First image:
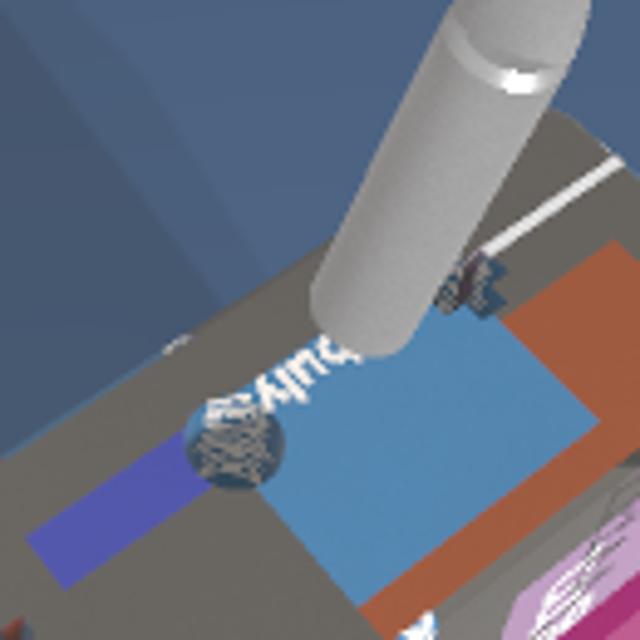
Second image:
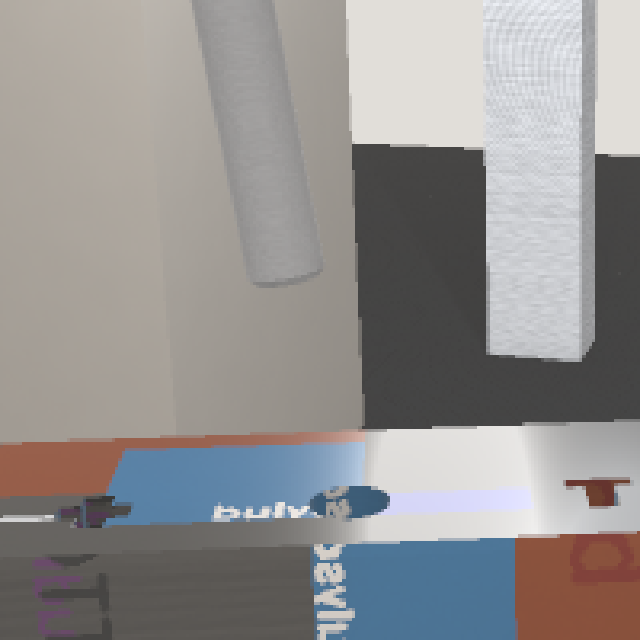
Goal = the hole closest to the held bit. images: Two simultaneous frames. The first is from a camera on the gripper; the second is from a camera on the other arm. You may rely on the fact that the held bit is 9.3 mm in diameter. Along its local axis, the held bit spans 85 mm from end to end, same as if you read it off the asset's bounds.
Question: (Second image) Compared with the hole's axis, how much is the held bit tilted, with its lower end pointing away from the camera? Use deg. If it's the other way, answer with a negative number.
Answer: -7
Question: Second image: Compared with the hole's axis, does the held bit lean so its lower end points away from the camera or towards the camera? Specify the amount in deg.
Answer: towards, 7°
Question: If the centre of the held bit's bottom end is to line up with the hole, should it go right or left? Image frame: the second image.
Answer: right
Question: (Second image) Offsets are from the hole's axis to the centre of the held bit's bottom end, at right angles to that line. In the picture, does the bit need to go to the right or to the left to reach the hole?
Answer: It needs to go to the right.
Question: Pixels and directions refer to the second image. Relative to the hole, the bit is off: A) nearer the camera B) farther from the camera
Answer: B
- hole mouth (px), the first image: (234, 442)
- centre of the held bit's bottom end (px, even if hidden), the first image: (359, 313)
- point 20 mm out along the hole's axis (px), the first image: (246, 333)
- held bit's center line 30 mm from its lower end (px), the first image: (473, 102)
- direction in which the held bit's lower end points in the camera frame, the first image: [-0.16, 0.67, 0.72]
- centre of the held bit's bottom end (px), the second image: (287, 280)
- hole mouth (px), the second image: (350, 502)
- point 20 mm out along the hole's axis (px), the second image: (342, 343)
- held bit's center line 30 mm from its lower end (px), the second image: (237, 26)
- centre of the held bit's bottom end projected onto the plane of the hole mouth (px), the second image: (299, 481)
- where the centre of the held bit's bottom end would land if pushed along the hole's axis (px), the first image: (331, 458)
